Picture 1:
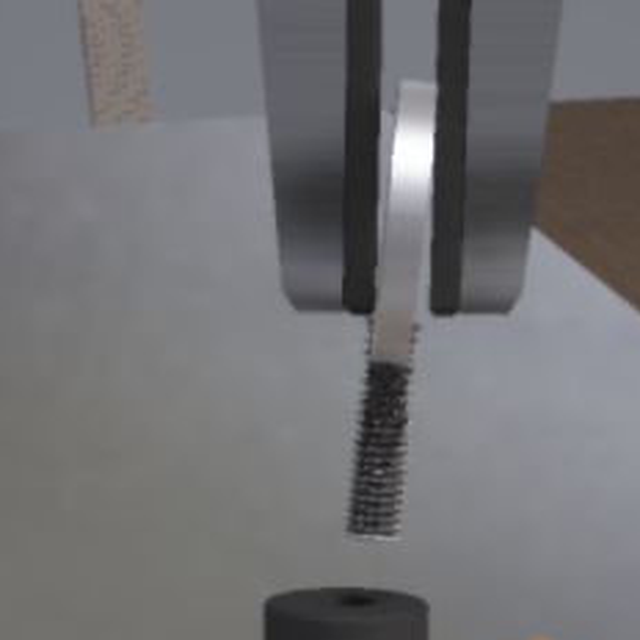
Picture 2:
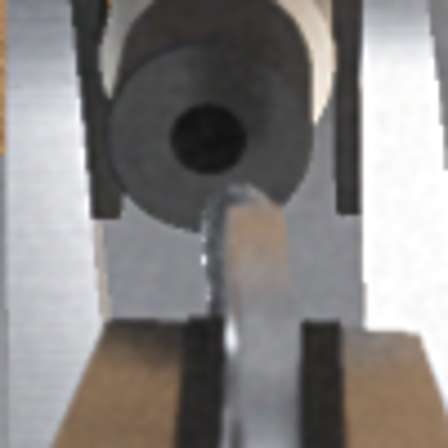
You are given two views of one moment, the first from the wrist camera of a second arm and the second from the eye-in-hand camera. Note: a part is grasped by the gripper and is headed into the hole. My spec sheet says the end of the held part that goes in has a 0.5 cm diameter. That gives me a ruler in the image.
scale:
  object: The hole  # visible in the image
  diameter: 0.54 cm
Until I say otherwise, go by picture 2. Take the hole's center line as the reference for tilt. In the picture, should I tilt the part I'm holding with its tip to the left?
No
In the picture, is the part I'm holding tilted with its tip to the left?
Yes
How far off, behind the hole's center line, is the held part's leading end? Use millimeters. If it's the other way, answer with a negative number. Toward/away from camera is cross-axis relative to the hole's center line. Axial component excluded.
3
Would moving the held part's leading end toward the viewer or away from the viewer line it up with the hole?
toward
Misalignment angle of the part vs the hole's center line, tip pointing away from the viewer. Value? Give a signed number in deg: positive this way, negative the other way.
1
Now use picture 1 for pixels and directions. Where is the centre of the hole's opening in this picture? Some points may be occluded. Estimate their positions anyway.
[346, 601]
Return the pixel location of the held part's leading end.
[372, 537]
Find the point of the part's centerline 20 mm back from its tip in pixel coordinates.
[396, 289]
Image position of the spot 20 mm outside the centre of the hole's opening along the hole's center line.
[348, 365]
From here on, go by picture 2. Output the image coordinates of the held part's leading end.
[237, 216]
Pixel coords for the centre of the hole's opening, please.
[208, 140]
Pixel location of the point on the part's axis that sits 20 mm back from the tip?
[254, 354]
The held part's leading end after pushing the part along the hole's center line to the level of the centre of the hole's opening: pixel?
[240, 181]
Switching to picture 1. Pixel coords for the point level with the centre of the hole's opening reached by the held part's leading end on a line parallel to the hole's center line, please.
[370, 608]
